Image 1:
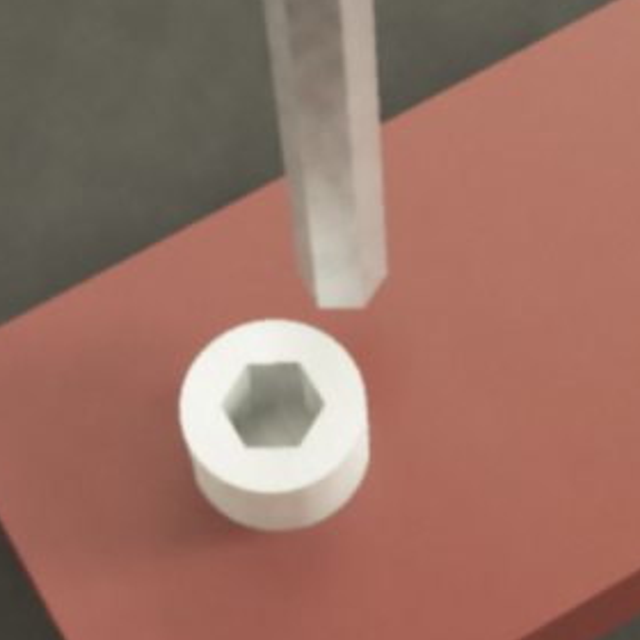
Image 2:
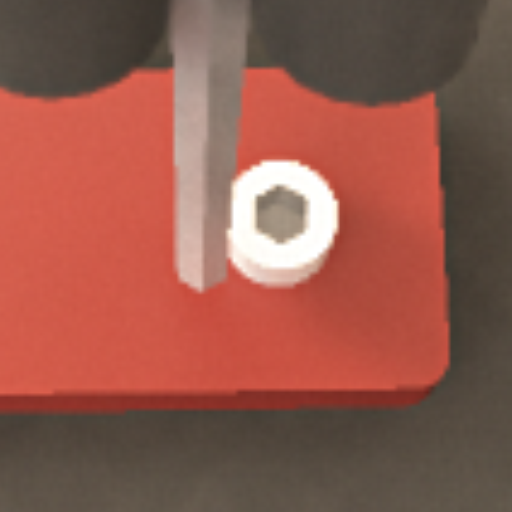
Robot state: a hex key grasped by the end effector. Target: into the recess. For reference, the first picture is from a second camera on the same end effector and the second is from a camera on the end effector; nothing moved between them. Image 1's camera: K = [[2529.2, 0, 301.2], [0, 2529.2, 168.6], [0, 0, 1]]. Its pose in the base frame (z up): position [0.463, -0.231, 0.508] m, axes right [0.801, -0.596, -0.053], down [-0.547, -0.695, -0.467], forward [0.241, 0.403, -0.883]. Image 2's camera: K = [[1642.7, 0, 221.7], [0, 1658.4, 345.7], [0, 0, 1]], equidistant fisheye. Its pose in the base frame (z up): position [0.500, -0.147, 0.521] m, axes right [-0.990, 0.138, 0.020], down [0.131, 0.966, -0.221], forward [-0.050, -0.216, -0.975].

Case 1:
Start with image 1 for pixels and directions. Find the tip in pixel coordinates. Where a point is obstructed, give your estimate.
[342, 274]
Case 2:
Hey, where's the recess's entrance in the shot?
[272, 404]
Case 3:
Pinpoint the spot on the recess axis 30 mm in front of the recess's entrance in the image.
[225, 116]
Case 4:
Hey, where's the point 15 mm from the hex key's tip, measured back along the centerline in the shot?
[330, 135]
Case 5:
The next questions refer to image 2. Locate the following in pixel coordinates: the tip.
[202, 265]
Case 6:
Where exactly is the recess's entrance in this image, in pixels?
[281, 214]
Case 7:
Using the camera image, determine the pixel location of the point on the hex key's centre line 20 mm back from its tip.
[204, 189]
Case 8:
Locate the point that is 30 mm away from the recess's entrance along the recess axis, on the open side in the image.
[305, 78]
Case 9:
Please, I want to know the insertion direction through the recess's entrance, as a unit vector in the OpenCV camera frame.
[-0.02, 0.22, 0.98]
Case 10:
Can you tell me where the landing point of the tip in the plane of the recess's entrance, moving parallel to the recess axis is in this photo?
[202, 266]
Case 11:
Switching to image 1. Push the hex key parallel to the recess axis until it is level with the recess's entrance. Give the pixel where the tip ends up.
[342, 275]
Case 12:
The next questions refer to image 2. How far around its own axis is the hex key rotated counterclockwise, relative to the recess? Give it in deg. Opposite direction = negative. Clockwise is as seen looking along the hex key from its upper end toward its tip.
-2
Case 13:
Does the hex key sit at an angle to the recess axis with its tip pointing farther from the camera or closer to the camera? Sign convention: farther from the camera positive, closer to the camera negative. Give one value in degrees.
0
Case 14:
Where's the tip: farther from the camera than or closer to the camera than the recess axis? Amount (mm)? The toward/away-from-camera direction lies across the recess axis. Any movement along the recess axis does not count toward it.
5.2 mm closer
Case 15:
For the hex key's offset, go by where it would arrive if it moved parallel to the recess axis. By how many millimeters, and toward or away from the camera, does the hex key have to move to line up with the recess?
5.2 mm away from the camera.
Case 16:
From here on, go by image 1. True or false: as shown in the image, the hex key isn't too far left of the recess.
True
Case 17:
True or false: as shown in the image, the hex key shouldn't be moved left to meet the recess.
False
